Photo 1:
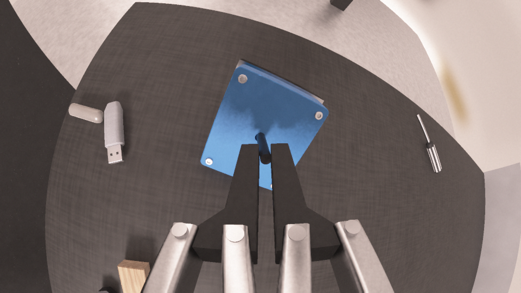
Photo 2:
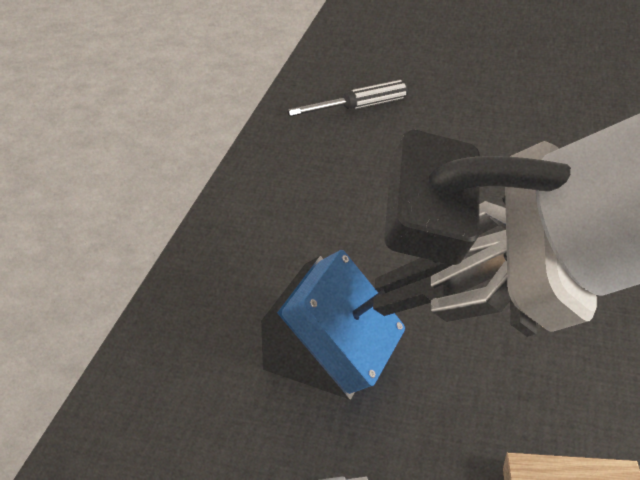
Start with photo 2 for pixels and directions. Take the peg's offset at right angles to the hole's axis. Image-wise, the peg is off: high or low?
High

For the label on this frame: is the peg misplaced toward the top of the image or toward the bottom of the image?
Top

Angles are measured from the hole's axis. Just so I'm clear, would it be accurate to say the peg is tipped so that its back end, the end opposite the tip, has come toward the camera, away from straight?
Yes

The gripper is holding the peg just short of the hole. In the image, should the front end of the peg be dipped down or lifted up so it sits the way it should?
up

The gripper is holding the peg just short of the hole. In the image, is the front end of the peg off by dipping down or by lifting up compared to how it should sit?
down

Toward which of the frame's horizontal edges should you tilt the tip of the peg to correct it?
Toward the top edge
